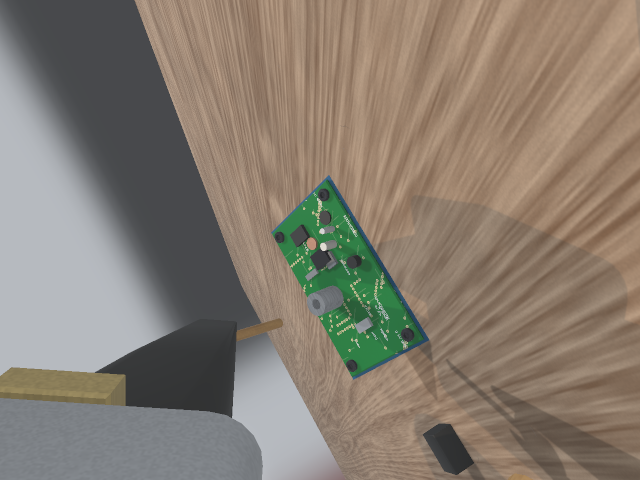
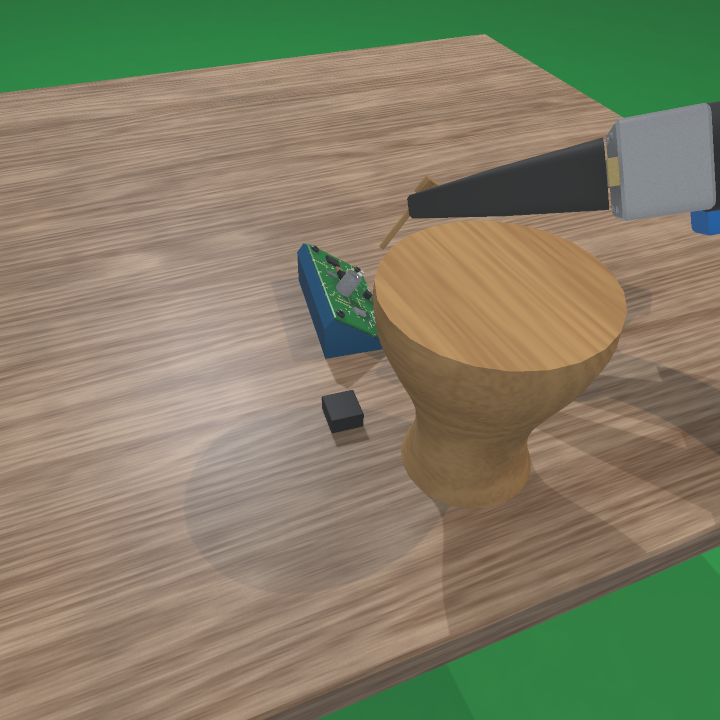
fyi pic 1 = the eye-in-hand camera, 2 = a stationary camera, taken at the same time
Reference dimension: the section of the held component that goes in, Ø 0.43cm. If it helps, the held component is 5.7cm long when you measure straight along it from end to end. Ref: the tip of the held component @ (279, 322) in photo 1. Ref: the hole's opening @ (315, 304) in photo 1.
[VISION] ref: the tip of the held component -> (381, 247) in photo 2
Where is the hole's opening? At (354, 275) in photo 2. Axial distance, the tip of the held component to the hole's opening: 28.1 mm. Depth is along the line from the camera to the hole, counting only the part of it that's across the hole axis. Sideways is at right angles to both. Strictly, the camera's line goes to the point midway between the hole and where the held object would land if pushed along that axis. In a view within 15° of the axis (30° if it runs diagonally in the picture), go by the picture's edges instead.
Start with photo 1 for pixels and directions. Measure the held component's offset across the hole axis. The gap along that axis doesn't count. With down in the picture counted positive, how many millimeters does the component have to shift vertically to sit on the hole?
-1.3 mm
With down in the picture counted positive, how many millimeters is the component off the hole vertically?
1.3 mm
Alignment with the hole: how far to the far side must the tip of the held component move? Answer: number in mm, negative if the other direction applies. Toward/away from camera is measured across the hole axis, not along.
2.0
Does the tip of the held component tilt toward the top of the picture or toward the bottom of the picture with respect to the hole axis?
down
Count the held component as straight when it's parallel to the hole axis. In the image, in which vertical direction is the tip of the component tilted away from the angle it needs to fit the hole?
Down
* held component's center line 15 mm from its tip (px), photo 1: (254, 330)
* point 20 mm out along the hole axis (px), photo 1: (288, 316)
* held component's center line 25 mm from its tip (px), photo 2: (403, 218)
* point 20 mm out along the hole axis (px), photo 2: (371, 254)
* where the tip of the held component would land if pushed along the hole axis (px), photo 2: (357, 277)
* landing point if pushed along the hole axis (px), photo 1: (319, 305)
